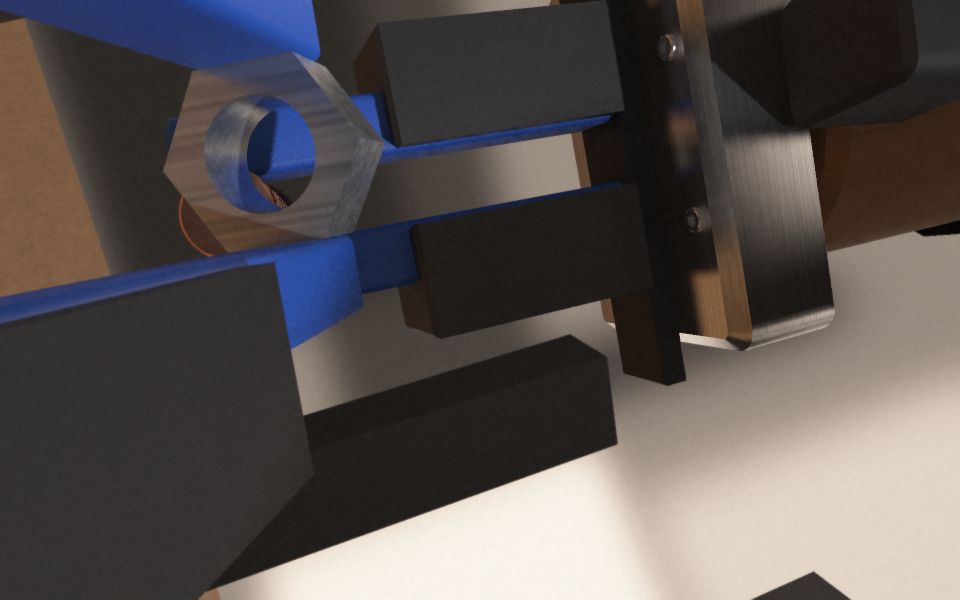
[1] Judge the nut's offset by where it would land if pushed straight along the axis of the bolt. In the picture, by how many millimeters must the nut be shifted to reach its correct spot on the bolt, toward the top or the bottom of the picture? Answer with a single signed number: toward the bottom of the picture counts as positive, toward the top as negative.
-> +8.6 mm
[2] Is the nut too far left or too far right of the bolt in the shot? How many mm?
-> Right, 11.3 mm
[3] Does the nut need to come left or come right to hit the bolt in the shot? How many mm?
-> Left, 11.3 mm
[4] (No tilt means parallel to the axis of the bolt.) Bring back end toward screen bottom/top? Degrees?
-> Toward screen top, 5°
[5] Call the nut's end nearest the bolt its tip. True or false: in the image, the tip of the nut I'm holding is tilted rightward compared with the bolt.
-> True
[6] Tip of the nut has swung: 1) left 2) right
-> 2
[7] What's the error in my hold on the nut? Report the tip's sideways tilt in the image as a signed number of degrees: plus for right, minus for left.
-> 19°
